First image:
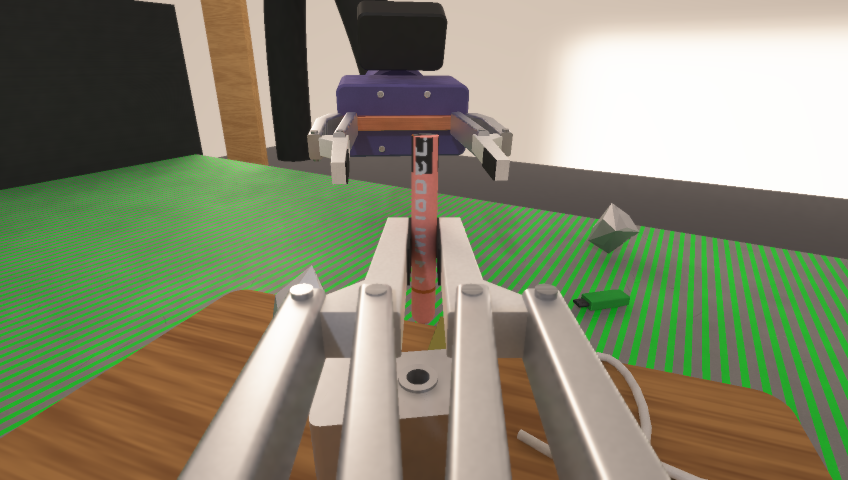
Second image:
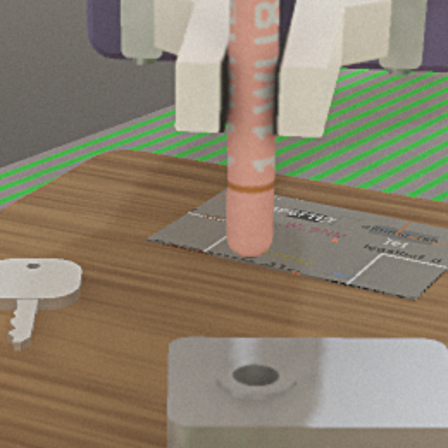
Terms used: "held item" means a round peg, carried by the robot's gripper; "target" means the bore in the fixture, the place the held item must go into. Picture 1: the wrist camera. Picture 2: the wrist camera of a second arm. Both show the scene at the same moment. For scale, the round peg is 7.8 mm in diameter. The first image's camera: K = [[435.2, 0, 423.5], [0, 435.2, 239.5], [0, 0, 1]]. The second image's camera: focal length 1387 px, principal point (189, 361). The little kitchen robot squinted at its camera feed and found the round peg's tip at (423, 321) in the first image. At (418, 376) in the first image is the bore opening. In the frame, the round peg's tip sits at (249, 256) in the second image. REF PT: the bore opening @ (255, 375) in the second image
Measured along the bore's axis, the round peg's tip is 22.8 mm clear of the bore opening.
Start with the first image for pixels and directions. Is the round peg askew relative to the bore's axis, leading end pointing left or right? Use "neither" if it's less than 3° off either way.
neither
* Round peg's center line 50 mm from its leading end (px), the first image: (424, 174)
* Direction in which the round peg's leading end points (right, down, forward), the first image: [-0.01, 0.93, 0.37]
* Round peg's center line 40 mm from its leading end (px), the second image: (253, 21)
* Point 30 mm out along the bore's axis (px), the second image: (261, 216)
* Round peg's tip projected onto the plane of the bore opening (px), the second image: (245, 374)
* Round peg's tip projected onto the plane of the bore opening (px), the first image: (423, 376)
